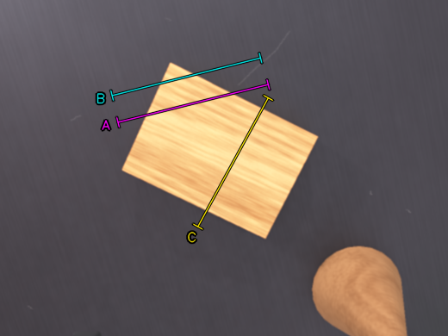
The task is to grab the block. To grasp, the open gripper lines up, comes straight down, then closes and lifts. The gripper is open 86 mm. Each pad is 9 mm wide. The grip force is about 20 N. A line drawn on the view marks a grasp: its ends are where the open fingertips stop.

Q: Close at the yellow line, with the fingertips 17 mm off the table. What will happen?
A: It's held firmly, and lifts cleanly.
